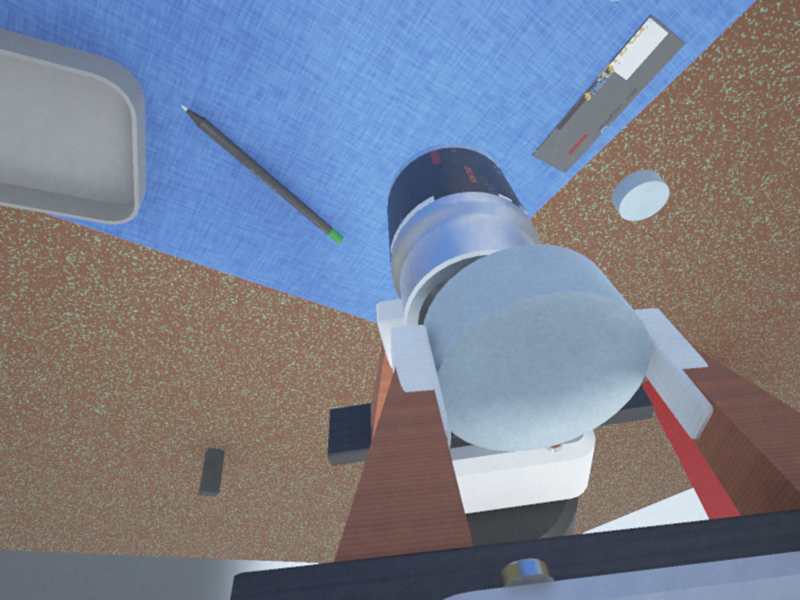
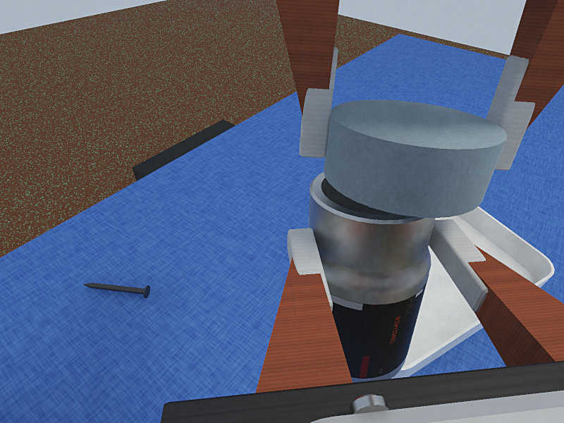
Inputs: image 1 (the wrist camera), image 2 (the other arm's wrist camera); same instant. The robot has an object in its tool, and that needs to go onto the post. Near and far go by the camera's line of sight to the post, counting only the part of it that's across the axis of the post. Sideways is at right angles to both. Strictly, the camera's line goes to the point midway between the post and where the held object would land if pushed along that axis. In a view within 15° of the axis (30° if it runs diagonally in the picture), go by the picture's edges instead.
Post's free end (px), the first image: [482, 320]
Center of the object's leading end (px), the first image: [516, 327]
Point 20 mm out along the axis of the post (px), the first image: [504, 393]
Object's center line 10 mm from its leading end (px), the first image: [533, 362]
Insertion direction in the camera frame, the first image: [-0.06, -0.58, 0.81]
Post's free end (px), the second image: [372, 188]
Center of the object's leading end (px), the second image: [399, 178]
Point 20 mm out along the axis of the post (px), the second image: [383, 109]
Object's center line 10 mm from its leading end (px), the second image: [408, 140]
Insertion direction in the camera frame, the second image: [0.00, 0.86, 0.50]
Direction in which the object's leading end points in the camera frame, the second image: [-0.05, 0.86, 0.51]
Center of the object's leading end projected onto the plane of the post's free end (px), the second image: [397, 188]
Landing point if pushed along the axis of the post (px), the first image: [513, 318]
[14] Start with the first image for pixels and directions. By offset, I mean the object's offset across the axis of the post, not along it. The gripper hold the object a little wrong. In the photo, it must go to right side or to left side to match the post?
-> Left side
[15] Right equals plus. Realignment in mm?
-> -6 mm
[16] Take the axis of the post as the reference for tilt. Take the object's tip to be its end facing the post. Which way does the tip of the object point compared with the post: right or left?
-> Left
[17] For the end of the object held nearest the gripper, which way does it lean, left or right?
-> right
